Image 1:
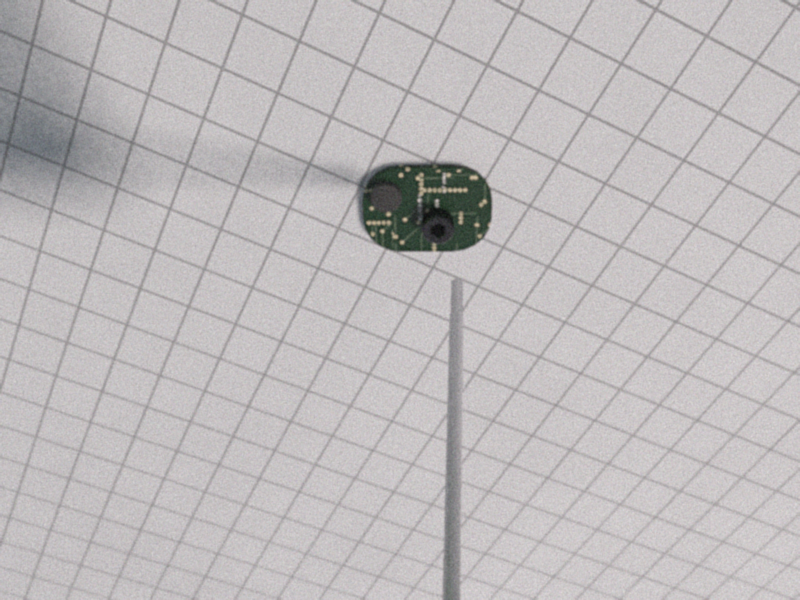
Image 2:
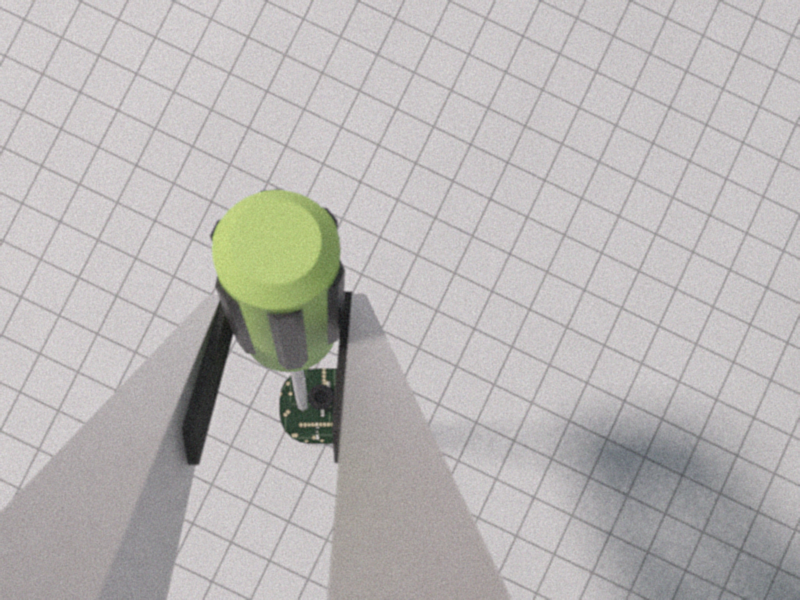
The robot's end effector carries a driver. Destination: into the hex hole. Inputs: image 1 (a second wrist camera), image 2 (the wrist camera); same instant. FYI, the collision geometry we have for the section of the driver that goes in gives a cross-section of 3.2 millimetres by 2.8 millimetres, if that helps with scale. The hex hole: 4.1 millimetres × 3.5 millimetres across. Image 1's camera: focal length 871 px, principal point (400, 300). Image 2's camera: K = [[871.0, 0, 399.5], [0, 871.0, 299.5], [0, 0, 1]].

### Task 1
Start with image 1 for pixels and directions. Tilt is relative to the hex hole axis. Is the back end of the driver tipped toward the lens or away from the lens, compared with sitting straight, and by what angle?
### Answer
Away from the lens, 13.9°
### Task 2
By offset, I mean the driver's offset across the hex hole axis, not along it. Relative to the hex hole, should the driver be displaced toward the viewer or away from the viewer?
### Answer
Away from the viewer
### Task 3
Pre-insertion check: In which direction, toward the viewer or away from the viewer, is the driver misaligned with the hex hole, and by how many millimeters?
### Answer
Toward the viewer, 1 mm
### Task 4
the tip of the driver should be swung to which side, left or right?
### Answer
left
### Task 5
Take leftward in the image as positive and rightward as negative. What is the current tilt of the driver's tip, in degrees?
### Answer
-3.6°
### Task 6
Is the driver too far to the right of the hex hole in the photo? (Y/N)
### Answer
Y
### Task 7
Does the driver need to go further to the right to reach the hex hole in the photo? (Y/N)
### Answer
N
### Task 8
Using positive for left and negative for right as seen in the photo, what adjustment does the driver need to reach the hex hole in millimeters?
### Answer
+4 mm
